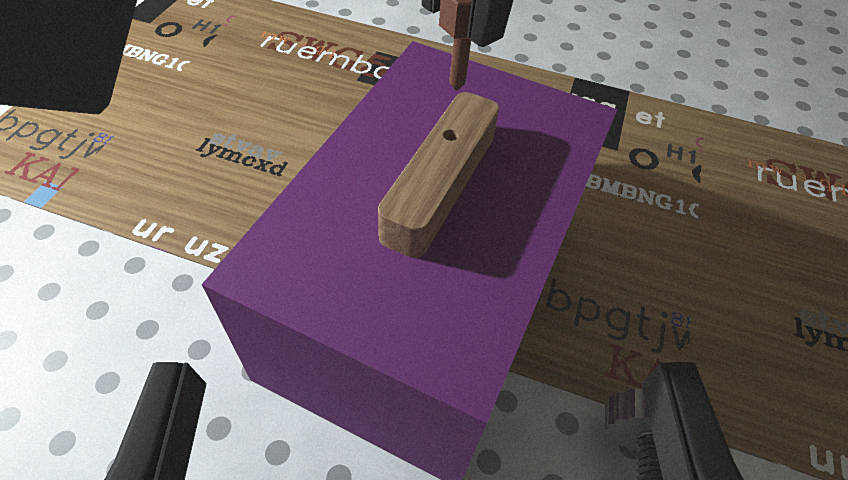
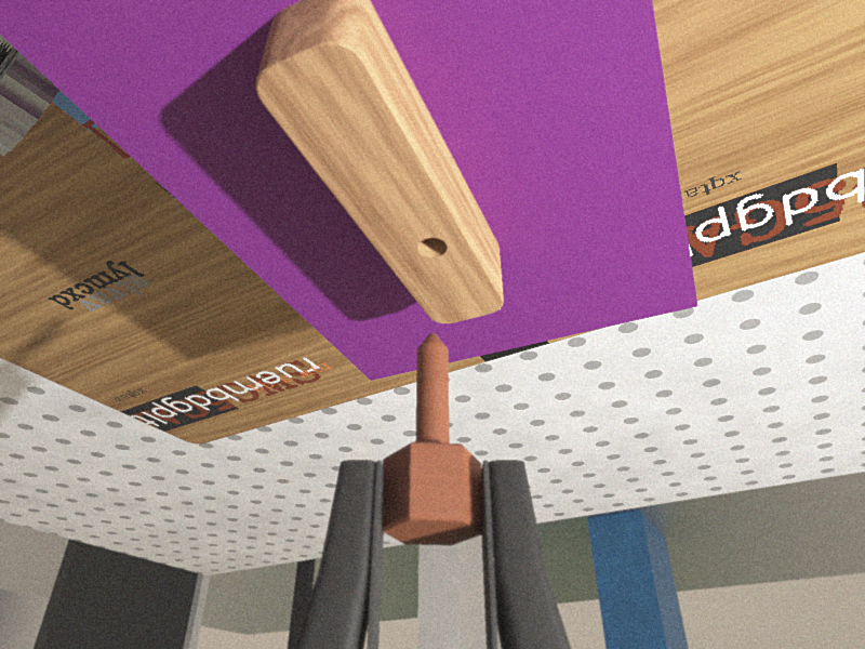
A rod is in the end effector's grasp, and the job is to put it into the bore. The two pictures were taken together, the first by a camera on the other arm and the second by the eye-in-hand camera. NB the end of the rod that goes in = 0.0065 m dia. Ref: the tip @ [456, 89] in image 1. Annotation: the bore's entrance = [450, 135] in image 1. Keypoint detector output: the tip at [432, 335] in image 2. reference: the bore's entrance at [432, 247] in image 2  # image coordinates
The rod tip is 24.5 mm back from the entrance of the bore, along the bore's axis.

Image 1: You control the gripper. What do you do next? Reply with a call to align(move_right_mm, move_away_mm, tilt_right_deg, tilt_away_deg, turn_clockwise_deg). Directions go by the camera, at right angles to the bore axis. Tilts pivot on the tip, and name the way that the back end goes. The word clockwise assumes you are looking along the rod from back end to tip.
align(-0.2, -0.2, 0, 0, 0)
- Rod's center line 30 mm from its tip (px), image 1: [464, 21]
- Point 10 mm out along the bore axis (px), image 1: [452, 117]
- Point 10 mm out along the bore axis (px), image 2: [432, 281]
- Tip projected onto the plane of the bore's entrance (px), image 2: [432, 248]
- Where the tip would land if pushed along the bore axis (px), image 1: [451, 134]
